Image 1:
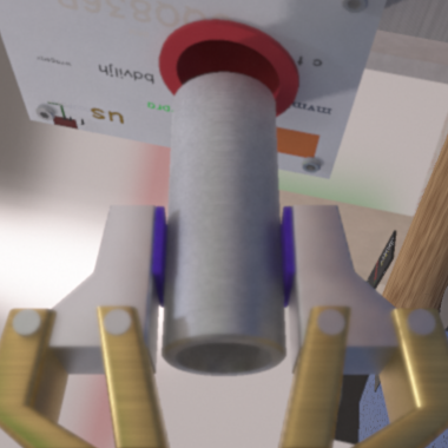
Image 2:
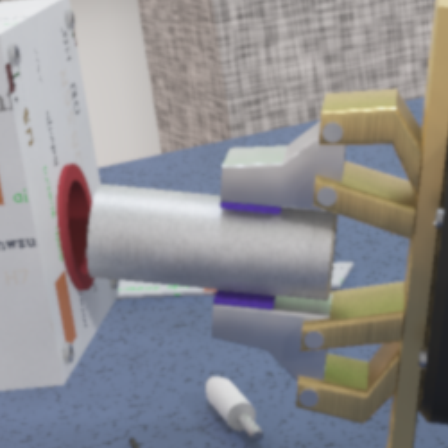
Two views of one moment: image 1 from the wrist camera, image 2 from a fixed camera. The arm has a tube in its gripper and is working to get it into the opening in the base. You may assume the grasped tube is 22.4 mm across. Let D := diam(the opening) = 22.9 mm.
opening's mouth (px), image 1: (227, 78)
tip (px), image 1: (224, 107)
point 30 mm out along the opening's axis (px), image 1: (196, 194)
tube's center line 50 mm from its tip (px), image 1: (224, 323)
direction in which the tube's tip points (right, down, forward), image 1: [0.00, -0.88, 0.48]
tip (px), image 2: (97, 230)
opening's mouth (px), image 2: (80, 226)
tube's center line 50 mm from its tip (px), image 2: (305, 251)
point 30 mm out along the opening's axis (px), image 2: (203, 214)
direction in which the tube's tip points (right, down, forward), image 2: [-1.00, -0.10, 0.02]
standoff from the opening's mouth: 4.8 mm
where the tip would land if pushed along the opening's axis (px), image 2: (77, 232)
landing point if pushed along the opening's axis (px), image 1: (228, 90)

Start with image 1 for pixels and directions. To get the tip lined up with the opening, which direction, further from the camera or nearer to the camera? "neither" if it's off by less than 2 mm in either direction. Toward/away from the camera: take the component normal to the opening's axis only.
nearer

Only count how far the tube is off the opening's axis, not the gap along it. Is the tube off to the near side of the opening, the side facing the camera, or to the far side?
far

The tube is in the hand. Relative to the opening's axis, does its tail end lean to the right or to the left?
right

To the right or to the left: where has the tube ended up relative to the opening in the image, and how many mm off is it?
To the right, 0.9 mm

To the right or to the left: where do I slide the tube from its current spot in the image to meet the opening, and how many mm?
To the left, 0.9 mm

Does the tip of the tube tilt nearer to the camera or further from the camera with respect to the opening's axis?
further

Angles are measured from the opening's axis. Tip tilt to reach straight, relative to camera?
2° toward the camera.

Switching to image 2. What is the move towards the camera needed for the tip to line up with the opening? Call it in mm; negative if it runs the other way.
-3.8

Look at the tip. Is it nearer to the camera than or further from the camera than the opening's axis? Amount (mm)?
nearer, 3.8 mm

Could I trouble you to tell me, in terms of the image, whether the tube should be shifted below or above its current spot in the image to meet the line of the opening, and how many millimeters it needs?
Above, 1.4 mm

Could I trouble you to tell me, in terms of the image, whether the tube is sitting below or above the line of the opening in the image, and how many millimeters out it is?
Below, 1.4 mm
